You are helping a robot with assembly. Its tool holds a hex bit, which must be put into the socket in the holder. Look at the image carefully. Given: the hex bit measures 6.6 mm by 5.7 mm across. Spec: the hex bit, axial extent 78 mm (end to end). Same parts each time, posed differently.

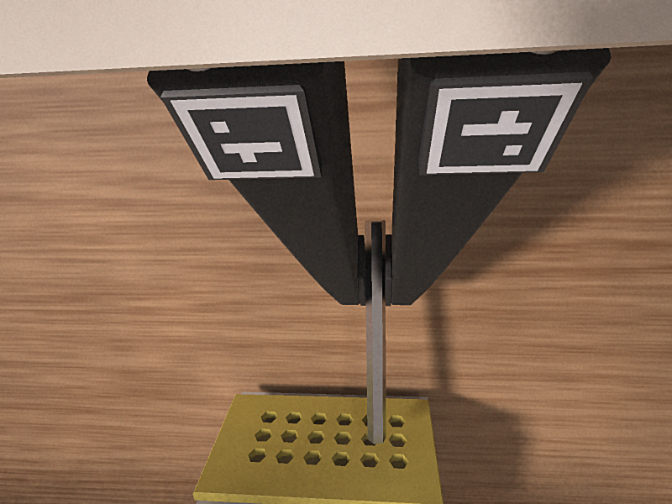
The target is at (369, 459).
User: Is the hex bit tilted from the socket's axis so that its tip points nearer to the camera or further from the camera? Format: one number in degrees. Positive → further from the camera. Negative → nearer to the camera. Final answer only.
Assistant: -10.6
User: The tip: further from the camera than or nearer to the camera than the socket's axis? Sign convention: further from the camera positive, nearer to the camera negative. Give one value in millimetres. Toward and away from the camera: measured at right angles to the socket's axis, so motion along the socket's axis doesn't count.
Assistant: 3.4
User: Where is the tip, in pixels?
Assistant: (376, 439)

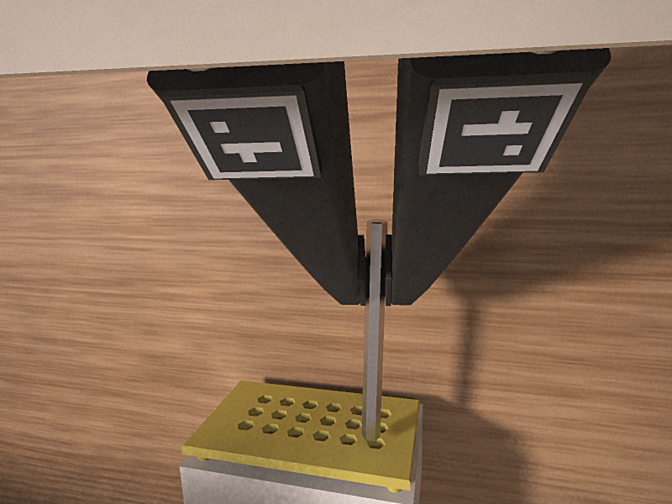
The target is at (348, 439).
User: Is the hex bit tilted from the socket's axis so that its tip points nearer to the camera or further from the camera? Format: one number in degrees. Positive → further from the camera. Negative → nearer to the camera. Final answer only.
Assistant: 1.5
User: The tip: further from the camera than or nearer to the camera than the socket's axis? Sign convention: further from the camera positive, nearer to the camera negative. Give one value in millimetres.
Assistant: -2.2
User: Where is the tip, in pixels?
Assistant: (370, 436)

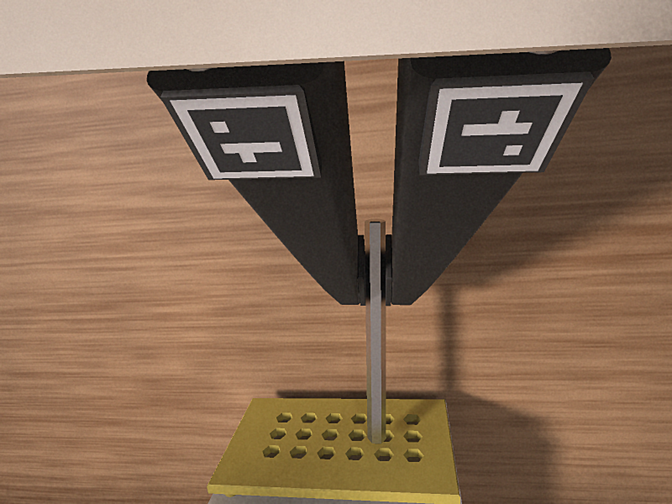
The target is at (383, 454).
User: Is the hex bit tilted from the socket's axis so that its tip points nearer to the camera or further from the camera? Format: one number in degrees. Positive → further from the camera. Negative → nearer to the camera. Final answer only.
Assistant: -4.1
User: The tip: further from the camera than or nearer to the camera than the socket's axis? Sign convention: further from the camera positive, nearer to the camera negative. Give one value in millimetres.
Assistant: 3.9
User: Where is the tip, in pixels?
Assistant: (376, 439)

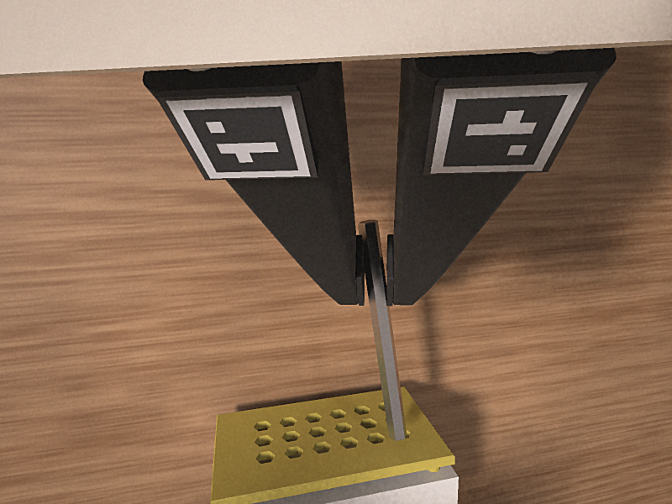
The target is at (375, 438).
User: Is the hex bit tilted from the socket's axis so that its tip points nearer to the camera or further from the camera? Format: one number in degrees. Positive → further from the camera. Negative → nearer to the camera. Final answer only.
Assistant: 2.1
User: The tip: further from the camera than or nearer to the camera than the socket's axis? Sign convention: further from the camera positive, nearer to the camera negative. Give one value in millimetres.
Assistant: -4.6
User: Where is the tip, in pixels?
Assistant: (397, 435)

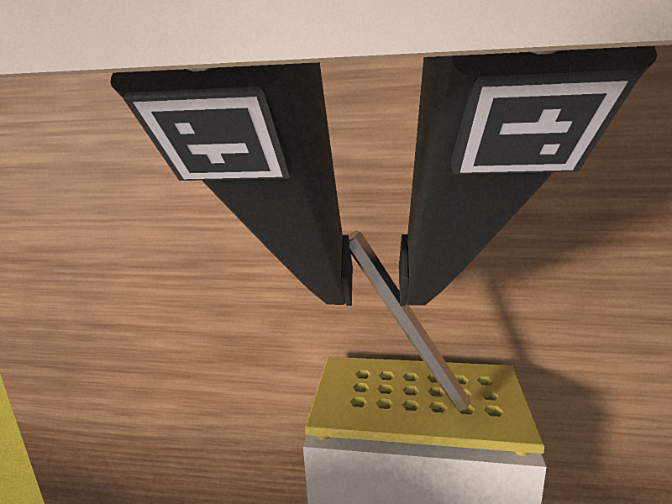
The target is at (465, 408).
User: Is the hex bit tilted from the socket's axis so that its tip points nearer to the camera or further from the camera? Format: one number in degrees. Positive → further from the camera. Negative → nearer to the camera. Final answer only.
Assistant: 13.6
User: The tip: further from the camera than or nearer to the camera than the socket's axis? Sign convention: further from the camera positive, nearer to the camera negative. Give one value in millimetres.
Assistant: -3.9
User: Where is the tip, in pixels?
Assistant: (463, 404)

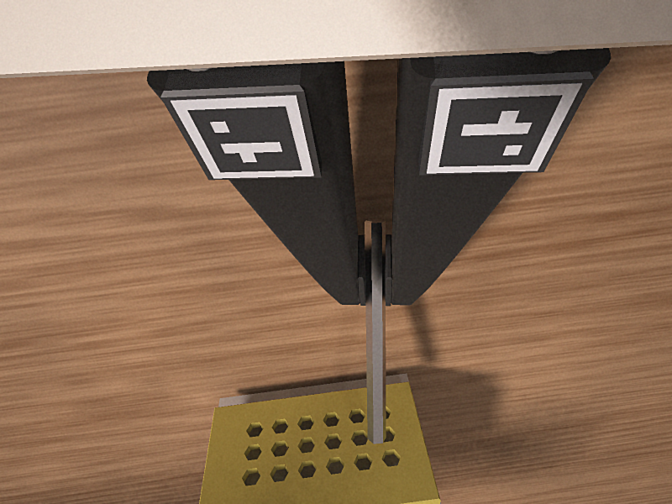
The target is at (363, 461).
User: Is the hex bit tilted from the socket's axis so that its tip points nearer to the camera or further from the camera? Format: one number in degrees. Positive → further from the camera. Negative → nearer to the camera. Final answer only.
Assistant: -23.6
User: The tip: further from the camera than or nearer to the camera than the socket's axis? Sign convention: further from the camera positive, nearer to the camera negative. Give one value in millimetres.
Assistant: 3.2
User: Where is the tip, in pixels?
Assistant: (376, 439)
